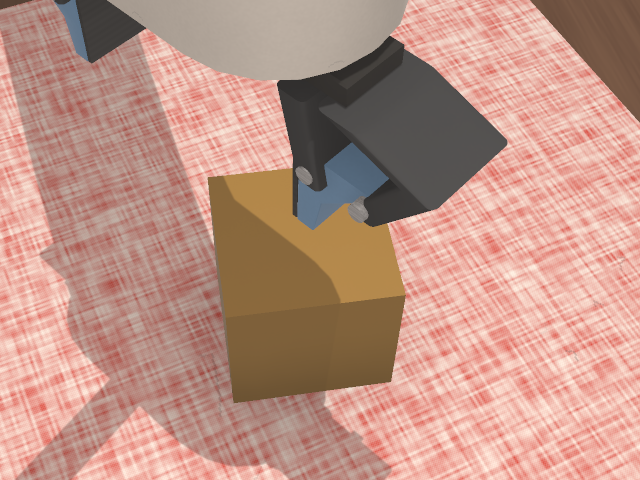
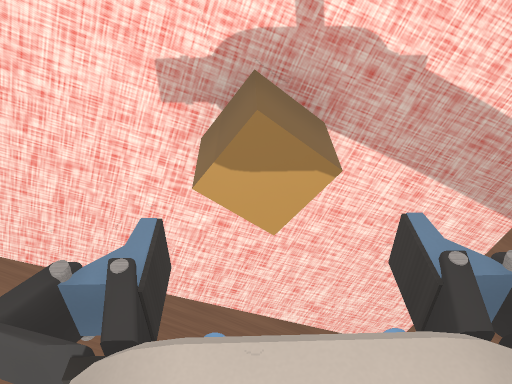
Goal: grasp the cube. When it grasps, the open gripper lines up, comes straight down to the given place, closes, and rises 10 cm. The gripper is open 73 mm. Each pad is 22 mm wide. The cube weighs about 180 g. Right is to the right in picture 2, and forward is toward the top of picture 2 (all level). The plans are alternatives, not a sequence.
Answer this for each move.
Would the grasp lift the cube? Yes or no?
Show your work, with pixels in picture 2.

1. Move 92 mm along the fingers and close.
Open fingertips: (195, 118) and (338, 115)
Their height above the table: 50 mm
Way in: clear.
The fingers overlap it by 9 mm from their tips.
They meet a corner or a slope.
That's too steep for friction to hold.
Answer: No

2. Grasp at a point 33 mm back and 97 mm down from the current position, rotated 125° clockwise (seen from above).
Open fingertips: (231, 207) and (305, 117)
Their height above the table: 44 mm
Way in: clear.
The fingers overlap it by 14 mm from their tips.
Width at the pads: 59 mm
Once gripped, the pads press on it head-on.
Weight: about 180 g
Center of mass: (264, 152), 1 mm horizontally from the middle of where it's gripped
The pads can hold that.
Answer: Yes

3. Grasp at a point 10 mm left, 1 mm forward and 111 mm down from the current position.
Open fingertips: (181, 100) and (314, 98)
Their height above the table: 30 mm
Way in: clear.
The fingers overlap it by 28 mm from their tips.
They meet a corner or a slope.
That's too steep for friction to hold.
Answer: No

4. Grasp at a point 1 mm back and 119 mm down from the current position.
Open fingertips: (201, 99) and (329, 97)
Their height above the table: 23 mm
Way in: clear.
The fingers overlap it by 36 mm from their tips.
They meet a corner or a slope.
That's too steep for friction to hold.
Answer: No

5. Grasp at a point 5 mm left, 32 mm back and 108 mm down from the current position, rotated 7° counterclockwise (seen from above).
Open fingertips: (196, 162) and (318, 147)
Their height above the table: 33 mm
Way in: a finger hits the cube at (325, 158).
Answer: No

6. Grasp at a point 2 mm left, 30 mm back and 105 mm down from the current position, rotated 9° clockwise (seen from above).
Open fingertips: (198, 147) and (321, 162)
Their height above the table: 37 mm
Way in: a finger hits the cube at (333, 167).
Answer: No
